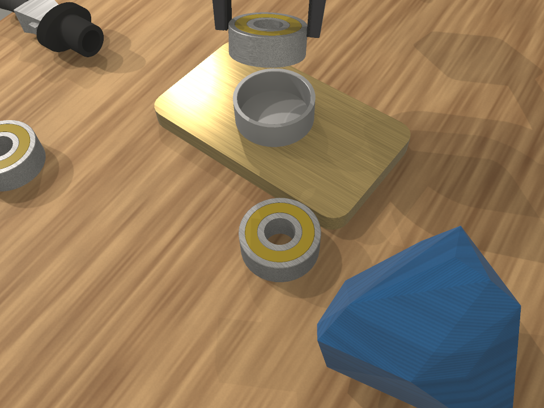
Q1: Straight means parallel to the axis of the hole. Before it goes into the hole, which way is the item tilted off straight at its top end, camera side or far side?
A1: Far side

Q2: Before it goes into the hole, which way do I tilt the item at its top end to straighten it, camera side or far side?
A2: Camera side

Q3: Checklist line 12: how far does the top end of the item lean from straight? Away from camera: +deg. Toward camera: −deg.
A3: 19°

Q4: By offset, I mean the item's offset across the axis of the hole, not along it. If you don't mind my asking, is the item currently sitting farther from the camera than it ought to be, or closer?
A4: farther

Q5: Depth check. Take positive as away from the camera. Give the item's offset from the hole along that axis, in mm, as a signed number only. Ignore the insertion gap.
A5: +6.8

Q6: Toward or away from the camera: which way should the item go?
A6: Toward the camera

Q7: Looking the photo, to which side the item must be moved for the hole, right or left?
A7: Right

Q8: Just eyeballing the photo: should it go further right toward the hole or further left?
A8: It should go further right.

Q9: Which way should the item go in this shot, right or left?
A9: It should go right.

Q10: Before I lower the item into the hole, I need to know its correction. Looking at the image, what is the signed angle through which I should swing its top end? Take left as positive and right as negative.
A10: 4°

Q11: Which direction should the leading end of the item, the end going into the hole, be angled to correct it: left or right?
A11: right
